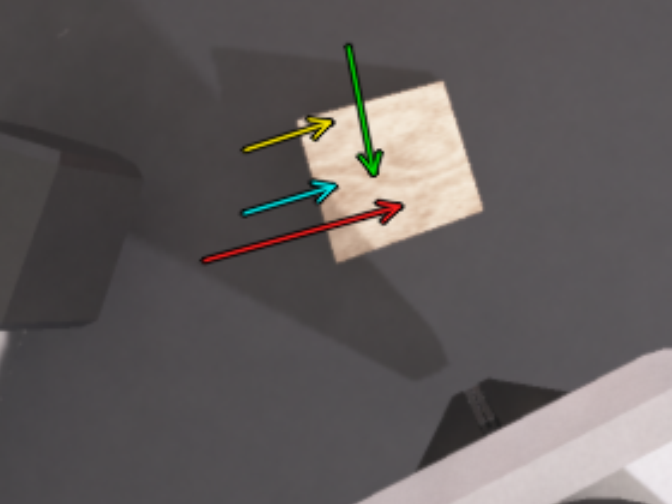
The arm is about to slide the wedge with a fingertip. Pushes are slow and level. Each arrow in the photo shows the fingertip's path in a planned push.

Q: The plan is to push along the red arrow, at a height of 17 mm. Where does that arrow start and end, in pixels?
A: From [204, 260] to [398, 206]

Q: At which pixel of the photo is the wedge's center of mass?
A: [373, 172]

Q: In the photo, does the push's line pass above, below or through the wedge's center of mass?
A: Below it

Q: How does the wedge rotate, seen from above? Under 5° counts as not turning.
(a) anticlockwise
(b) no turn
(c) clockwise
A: a
